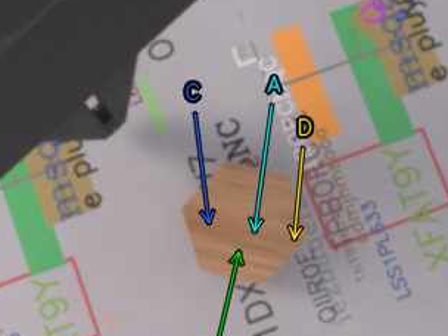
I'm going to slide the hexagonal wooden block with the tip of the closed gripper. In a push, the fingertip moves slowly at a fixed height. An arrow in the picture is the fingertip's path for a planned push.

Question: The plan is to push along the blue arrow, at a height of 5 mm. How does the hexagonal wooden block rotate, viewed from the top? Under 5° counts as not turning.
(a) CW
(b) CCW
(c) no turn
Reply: b
